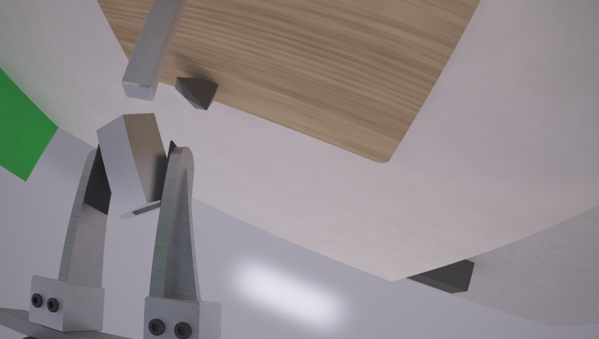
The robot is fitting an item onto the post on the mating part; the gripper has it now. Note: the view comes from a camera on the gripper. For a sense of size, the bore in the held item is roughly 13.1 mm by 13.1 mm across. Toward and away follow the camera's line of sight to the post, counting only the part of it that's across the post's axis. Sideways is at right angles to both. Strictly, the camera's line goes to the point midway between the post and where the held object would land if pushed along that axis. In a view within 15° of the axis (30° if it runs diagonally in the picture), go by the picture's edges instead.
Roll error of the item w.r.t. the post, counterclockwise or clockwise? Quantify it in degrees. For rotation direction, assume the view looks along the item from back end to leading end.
clockwise, 2.3 deg
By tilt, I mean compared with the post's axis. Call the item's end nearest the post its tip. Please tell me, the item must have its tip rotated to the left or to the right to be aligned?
To the right.
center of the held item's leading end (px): (127, 127)
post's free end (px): (137, 92)
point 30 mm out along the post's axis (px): (117, 164)
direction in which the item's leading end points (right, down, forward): [-0.36, -0.93, 0.08]
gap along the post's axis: 15.2 mm
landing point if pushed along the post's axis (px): (137, 92)
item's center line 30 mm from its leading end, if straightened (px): (109, 204)
